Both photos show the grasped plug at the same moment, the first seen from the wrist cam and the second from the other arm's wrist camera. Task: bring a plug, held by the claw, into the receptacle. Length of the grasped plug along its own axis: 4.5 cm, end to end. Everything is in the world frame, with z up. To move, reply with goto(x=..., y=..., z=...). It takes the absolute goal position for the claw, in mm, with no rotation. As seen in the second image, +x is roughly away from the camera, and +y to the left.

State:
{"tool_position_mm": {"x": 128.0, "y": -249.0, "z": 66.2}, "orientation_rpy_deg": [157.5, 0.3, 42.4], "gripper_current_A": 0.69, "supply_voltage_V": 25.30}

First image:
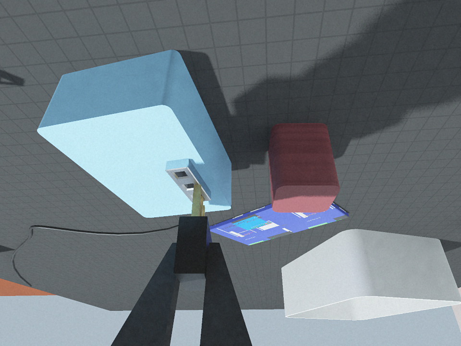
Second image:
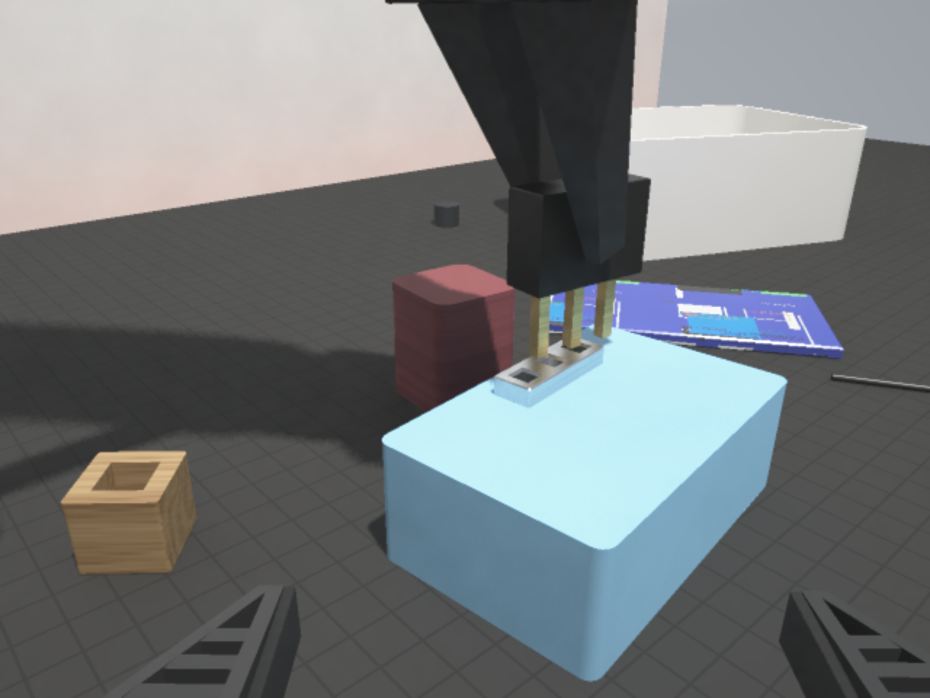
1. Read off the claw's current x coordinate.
128.0 mm
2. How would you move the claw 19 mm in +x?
goto(x=147.0, y=-249.0, z=66.2)
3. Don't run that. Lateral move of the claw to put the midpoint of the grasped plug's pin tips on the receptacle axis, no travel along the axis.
goto(x=117.5, y=-243.8, z=66.2)
